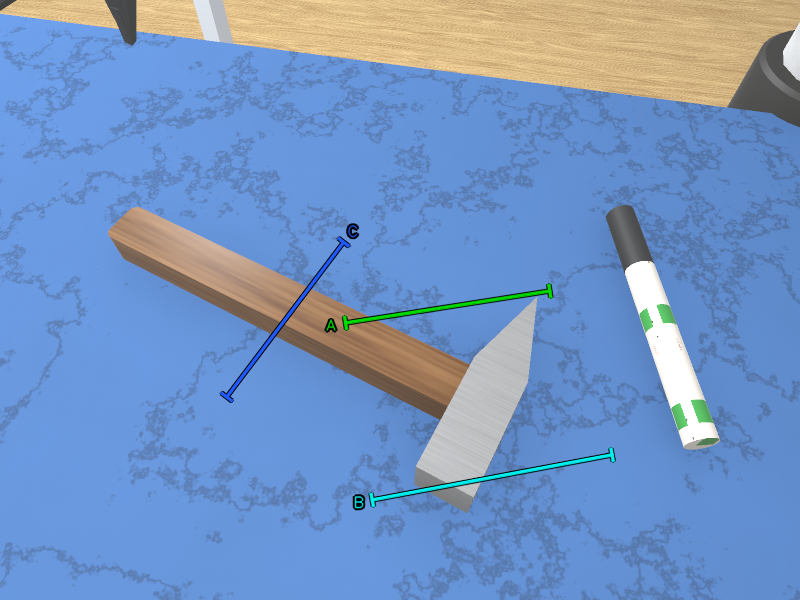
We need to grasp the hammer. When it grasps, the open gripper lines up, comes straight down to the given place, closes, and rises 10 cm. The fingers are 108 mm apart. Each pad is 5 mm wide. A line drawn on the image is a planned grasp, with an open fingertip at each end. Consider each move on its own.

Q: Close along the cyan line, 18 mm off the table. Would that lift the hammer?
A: No.

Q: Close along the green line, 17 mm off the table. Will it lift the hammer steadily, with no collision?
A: No.
